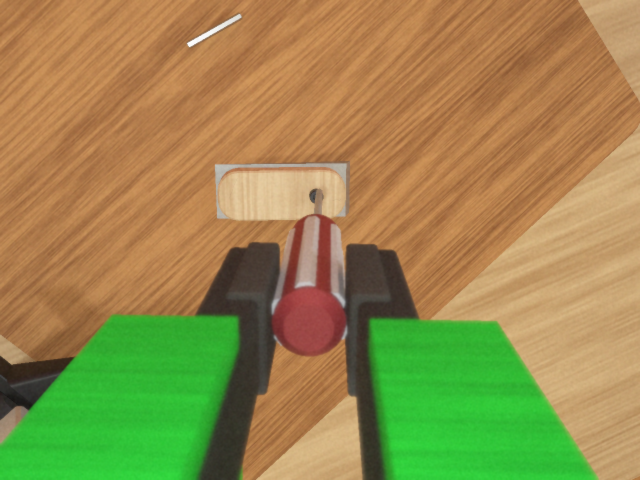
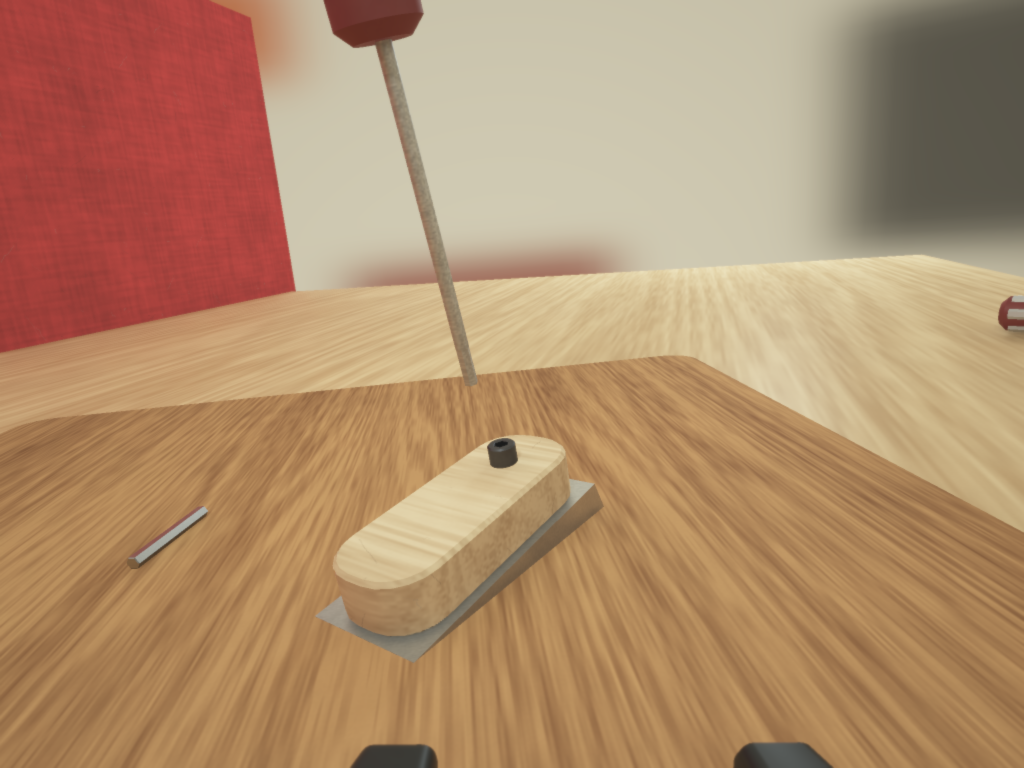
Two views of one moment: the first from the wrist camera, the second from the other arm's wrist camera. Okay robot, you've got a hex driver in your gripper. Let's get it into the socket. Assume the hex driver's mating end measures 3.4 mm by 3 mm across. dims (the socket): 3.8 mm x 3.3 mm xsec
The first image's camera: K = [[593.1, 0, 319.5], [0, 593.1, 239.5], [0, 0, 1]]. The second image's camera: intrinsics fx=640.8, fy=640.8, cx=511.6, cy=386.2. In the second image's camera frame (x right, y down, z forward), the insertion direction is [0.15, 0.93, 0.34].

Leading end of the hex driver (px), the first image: (319, 191)
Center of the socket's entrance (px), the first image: (316, 197)
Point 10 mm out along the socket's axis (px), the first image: (318, 201)
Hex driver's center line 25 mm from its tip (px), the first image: (318, 203)
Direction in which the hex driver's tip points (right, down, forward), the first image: [0.02, -0.29, 0.96]
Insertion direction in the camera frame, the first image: [-0.10, -0.27, 0.96]
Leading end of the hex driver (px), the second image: (471, 383)
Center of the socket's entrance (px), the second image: (500, 443)
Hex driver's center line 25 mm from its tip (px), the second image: (447, 289)
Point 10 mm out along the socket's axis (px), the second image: (494, 407)
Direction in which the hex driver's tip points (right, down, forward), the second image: [0.20, 0.88, 0.43]
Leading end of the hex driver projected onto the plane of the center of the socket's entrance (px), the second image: (482, 440)
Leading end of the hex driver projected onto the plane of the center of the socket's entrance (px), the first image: (316, 185)
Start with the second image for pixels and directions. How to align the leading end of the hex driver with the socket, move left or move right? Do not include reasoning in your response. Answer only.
Right
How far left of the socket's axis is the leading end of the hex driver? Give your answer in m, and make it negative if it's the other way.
0.0045
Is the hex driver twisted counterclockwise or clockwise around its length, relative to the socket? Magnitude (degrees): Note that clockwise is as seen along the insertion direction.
Hard to tell from this view: probably between 8.0° clockwise and 26.0° counterclockwise. I'd look again from closer, or from another side.
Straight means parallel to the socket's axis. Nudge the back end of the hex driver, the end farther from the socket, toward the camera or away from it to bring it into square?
Away from it
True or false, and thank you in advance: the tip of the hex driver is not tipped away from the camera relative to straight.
False
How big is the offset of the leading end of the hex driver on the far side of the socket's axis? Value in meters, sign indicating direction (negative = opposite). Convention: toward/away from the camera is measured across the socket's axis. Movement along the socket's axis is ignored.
0.0039
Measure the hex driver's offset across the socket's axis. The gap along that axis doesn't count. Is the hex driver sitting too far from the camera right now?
Yes
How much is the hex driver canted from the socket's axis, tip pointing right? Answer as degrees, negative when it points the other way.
3.5
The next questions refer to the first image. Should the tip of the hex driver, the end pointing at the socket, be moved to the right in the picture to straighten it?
No
